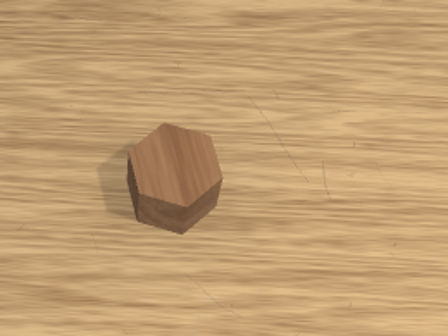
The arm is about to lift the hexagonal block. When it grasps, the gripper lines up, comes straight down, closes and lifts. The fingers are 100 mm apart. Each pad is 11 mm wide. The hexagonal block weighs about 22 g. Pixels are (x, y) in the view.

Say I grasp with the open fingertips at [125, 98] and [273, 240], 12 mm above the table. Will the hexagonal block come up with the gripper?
Yes.
